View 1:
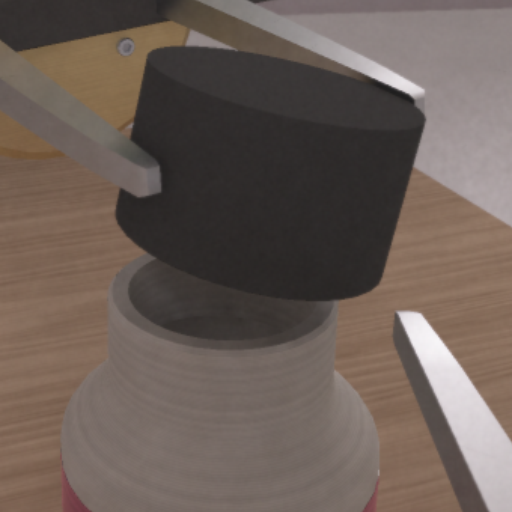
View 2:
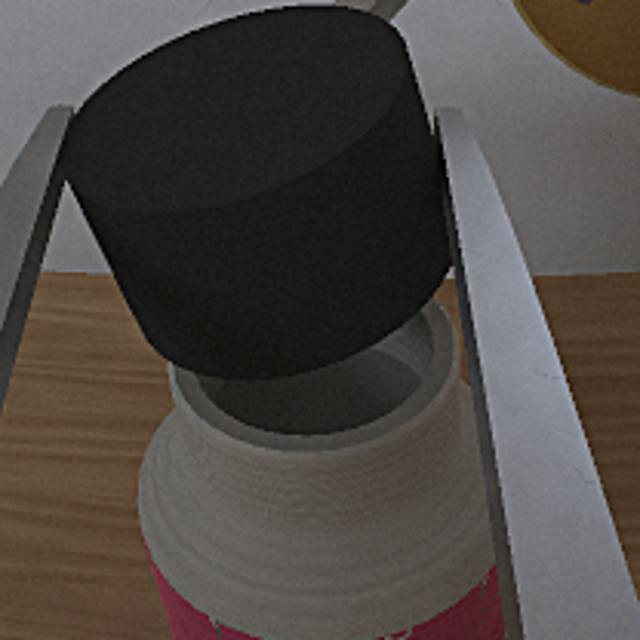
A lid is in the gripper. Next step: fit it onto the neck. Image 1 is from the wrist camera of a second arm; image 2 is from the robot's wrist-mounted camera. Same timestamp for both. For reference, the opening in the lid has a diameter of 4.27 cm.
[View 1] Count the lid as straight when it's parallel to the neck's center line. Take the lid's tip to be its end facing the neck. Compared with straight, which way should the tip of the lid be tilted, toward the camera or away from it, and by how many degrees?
Away from the camera, 6°
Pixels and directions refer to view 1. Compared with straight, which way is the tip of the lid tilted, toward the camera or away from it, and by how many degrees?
Toward the camera, 6°
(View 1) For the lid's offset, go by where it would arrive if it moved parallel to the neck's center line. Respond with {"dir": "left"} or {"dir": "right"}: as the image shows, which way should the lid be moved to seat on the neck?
{"dir": "left"}
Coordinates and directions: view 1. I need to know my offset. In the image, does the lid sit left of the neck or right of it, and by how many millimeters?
Right of it, 4.1 mm
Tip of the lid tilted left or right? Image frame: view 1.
Left
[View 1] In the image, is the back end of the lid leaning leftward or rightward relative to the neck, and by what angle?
Rightward, 11°
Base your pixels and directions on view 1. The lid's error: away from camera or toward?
Toward the camera.
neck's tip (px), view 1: (221,290)
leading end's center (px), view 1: (247,238)
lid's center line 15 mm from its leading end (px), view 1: (267,156)
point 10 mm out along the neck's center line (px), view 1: (223,239)
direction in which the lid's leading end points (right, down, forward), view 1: [-0.19, 0.95, 0.25]
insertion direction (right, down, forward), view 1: [0.01, 0.95, 0.32]
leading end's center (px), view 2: (294,261)
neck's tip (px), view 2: (313,348)
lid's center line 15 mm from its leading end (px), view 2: (261,176)
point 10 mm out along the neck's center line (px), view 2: (307,295)
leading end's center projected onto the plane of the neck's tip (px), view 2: (301,324)
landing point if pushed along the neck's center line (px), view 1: (244,301)
